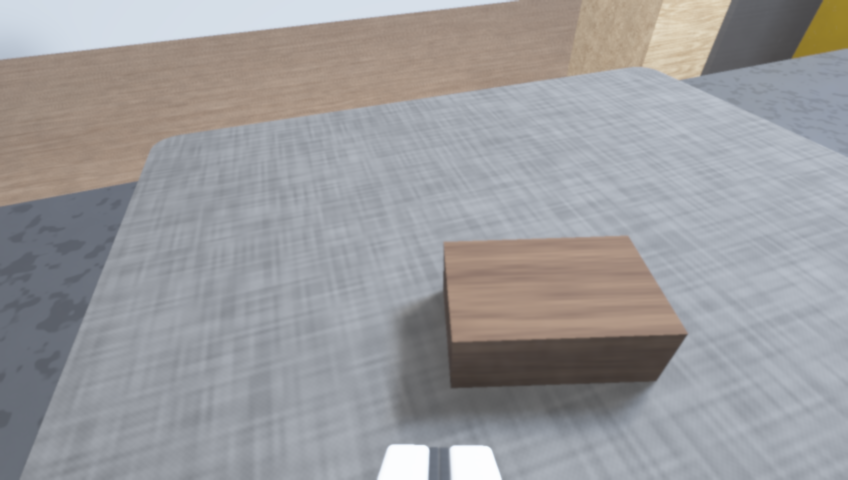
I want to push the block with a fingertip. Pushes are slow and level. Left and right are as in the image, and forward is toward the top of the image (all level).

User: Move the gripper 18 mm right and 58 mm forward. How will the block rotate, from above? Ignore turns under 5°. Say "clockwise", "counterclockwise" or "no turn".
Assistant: clockwise
